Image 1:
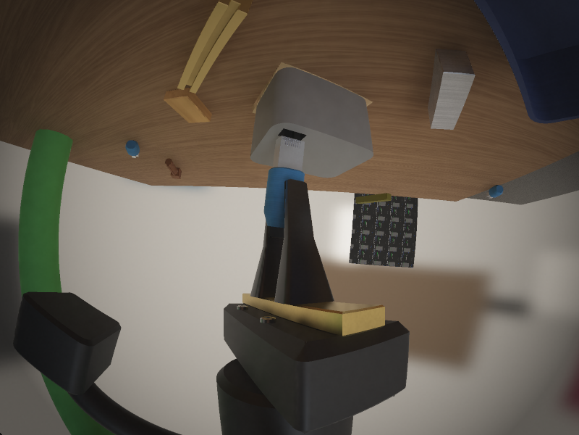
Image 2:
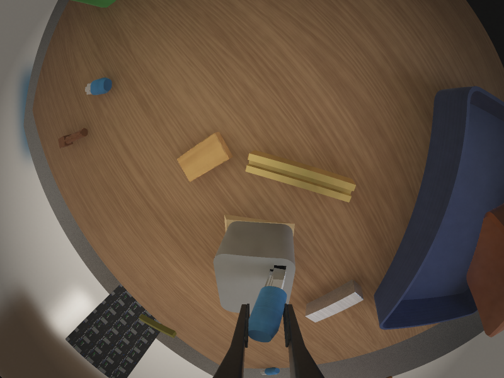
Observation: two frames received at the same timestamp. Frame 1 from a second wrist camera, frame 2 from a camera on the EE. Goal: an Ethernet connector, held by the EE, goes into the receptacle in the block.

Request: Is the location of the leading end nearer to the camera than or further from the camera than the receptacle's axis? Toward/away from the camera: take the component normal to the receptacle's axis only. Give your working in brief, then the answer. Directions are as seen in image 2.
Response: Image 2: leading end at (279, 275), receptacle at (279, 272)
Image 1: leading end at (290, 140), receptacle at (292, 135)
Let g be the gap along the axis, d the offset away from image 2's camera, and s the offset to the right in image 2
s ≈ 0.1 mm
In image 2 it looks 1.7 mm out along the axis: 0.71 g + 0.7 d = 1.7
In image 1 it looks -0.7 mm across the axis (right is positive): 0.93 d + 0.36 s = -0.7
Solving: g = 3.2 mm, d = -0.8 mm
Answer: Nearer
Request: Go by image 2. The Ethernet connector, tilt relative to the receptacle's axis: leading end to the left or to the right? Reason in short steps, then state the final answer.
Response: Leading end at (279, 275)
30 mm back along its center line: (265, 318)
If it were straight, that would be at (277, 320)
The difference has a component of 11.7 px to the left
At about 2.2 px/mm, that's 11.7 / 2.2 = 5.3 mm
Its tail end leans asin(5.3 / 30) = 10° that way, so its leading end points to the right
Answer: Right
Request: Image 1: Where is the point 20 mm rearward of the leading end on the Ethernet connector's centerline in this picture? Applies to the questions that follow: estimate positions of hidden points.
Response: (285, 182)
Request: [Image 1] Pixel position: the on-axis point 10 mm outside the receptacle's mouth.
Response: (291, 153)
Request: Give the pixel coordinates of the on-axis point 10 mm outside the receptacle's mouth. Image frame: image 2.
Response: (278, 285)
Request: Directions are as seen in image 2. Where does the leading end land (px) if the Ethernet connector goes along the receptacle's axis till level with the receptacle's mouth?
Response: (279, 271)
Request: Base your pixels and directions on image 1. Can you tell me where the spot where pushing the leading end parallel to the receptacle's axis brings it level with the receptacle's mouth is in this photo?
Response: (290, 134)
